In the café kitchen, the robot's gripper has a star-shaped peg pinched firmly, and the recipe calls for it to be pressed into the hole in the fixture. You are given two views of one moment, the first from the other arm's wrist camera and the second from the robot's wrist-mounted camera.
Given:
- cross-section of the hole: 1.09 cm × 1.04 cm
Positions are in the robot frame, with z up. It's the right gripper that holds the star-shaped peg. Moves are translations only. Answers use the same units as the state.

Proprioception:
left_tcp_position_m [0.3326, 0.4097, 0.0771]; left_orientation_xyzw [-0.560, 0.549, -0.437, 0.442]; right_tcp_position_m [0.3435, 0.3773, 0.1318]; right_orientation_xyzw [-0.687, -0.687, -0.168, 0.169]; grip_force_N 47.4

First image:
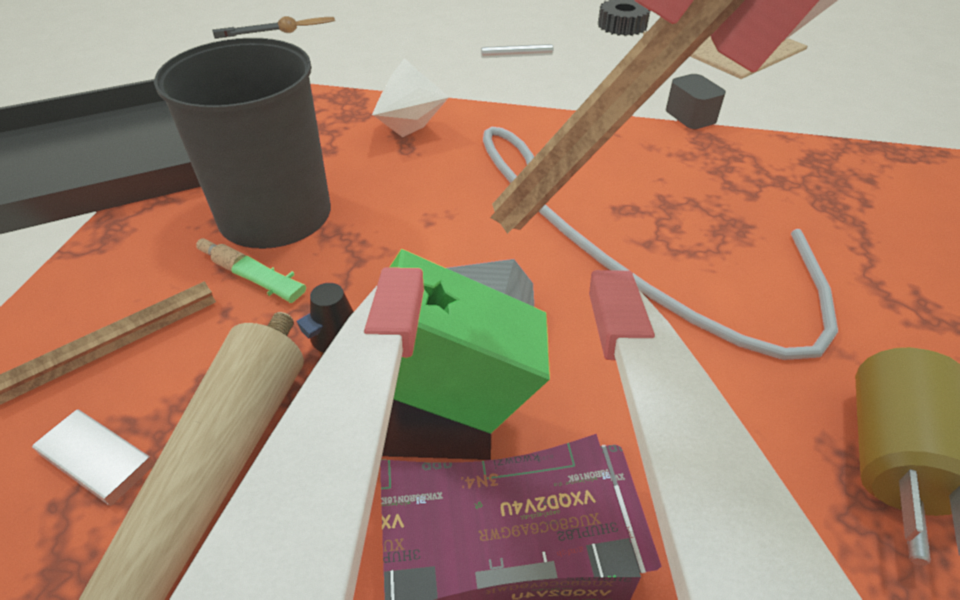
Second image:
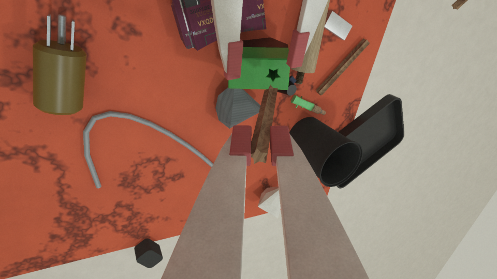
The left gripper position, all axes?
[0.3326, 0.4097, 0.0771]
